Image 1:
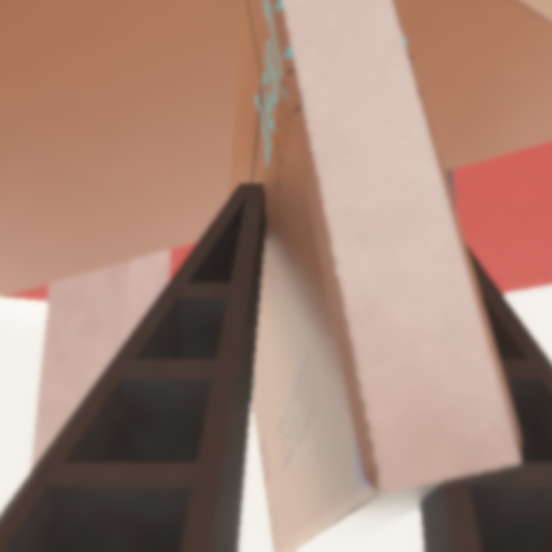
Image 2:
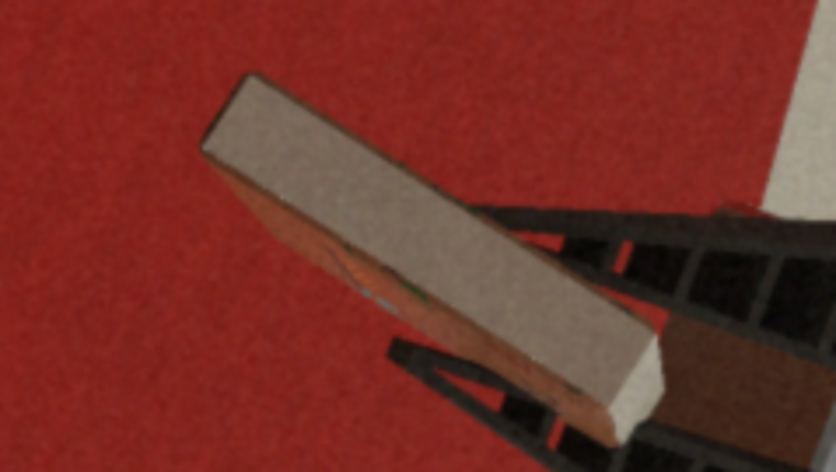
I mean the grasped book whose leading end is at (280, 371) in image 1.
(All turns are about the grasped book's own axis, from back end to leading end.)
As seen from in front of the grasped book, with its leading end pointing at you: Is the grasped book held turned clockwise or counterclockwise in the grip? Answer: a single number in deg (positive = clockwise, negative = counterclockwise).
11

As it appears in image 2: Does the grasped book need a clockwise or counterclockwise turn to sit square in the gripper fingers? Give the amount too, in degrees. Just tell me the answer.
11° counterclockwise

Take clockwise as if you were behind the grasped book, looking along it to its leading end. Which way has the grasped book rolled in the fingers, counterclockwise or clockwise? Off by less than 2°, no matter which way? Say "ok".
Counterclockwise

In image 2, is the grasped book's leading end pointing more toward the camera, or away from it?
Toward
